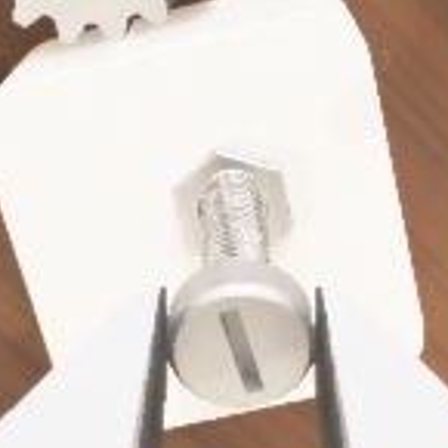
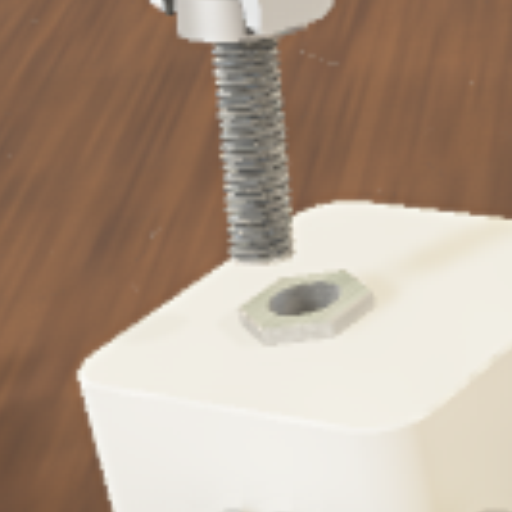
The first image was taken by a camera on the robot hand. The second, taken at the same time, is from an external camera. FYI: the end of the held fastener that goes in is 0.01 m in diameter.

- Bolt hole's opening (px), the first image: (232, 211)
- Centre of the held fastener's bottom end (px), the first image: (232, 196)
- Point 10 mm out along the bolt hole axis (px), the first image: (232, 231)
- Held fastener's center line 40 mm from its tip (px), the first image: (241, 343)
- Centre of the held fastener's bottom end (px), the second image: (263, 257)
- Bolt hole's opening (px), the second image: (304, 298)
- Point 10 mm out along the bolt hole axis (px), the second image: (291, 239)
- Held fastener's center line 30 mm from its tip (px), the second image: (246, 60)
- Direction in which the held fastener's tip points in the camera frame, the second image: [0.05, 0.97, 0.25]
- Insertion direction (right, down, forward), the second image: [0.15, 0.91, 0.39]
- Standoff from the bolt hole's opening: 9.5 mm
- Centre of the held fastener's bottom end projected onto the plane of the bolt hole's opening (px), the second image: (275, 313)
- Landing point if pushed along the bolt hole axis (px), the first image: (232, 179)
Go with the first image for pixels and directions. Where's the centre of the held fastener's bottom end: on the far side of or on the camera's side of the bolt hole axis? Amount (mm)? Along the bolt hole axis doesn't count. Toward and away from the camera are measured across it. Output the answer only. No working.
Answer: Camera's side, 5.6 mm
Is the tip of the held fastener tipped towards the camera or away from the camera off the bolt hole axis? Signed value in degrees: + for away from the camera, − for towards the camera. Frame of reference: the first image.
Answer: -10
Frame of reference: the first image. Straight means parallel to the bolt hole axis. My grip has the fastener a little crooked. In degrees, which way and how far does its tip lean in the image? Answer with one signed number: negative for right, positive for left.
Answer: 2°
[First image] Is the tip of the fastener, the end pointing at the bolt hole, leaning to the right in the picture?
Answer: No
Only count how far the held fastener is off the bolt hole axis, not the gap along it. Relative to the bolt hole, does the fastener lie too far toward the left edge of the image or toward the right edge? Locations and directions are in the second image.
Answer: It lies too far toward the left edge.
